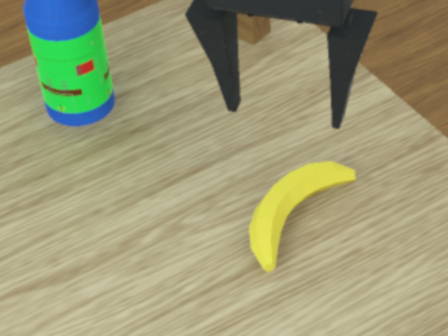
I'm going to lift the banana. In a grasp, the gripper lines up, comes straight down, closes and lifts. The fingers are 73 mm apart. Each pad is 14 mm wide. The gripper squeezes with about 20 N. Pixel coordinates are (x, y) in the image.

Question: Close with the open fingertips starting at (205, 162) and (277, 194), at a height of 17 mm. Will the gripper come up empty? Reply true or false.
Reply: true
